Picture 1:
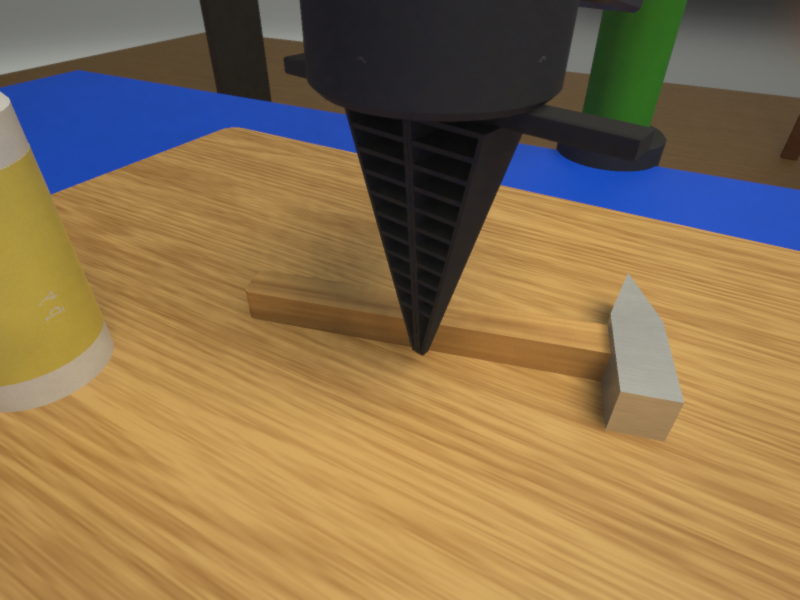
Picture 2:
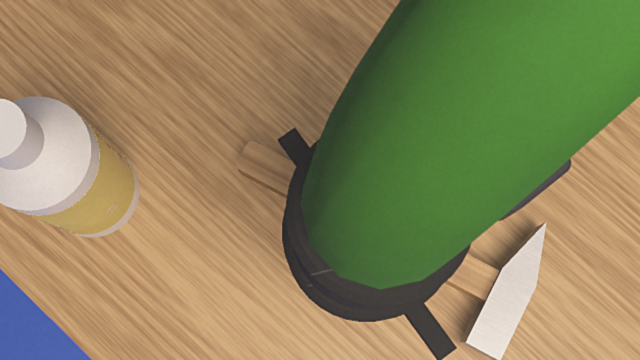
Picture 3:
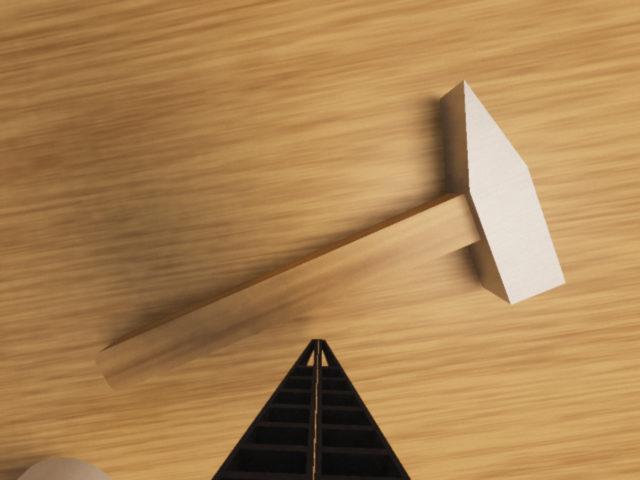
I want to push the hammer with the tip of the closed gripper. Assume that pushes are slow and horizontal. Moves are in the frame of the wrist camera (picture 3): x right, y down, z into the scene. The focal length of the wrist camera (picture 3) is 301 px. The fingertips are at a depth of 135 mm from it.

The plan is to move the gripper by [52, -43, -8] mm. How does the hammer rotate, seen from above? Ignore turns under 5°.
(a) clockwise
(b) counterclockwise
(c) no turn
a

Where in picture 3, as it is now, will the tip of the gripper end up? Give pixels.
[440, 248]
